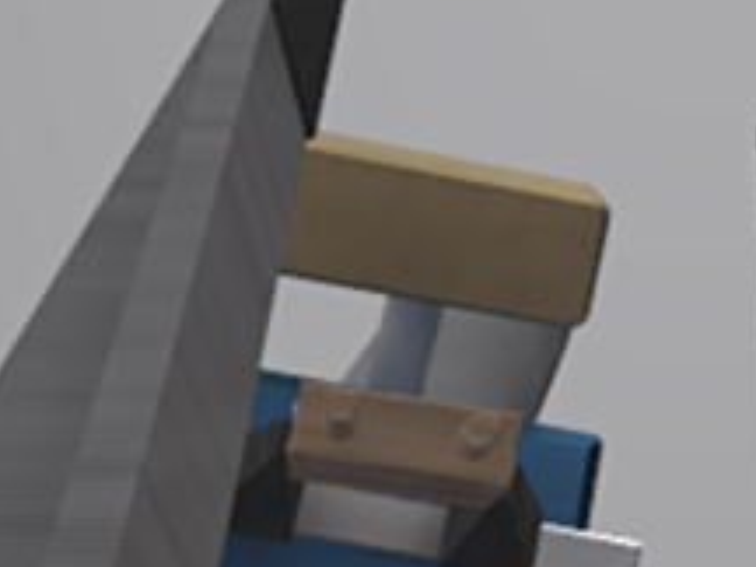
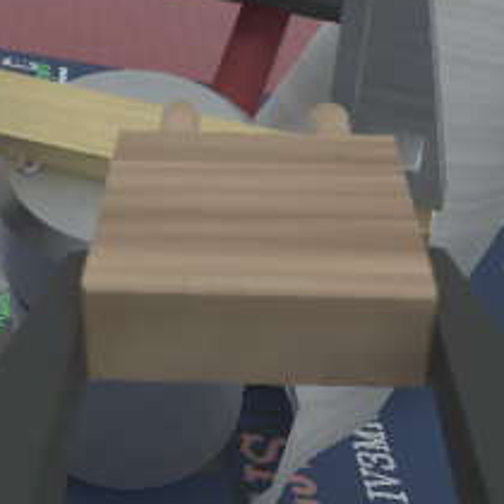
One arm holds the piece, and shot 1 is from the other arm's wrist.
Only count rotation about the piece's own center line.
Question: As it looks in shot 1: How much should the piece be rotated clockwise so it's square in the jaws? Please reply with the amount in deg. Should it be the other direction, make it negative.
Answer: 2

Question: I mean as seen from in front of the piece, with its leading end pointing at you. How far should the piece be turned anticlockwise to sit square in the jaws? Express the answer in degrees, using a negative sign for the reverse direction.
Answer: -2

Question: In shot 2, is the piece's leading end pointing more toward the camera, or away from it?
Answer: away

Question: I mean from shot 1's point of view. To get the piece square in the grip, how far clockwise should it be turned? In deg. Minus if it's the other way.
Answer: 2
